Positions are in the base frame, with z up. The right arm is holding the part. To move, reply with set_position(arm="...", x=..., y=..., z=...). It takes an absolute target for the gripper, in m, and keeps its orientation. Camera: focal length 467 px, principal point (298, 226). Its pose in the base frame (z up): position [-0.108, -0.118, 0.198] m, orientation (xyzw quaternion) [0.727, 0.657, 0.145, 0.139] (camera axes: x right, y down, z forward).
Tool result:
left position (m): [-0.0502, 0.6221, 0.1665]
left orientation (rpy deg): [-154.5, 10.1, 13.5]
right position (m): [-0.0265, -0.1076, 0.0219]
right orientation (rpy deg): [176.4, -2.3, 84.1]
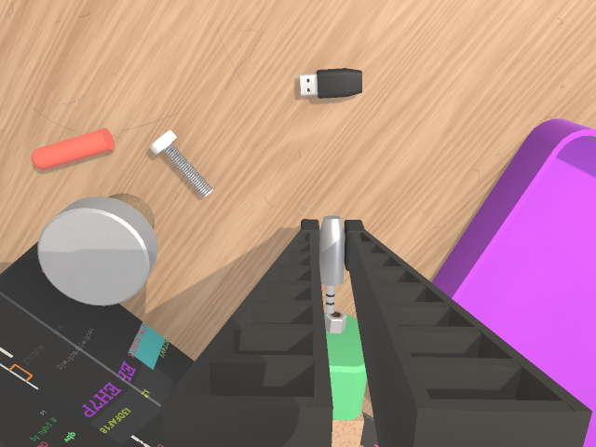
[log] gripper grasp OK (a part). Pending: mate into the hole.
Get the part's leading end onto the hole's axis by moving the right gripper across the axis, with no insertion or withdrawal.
set_position(arm="right", x=-0.0257, y=-0.1032, z=0.0113)
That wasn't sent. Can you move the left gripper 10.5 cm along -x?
set_position(arm="left", x=-0.1552, y=0.6221, z=0.1665)
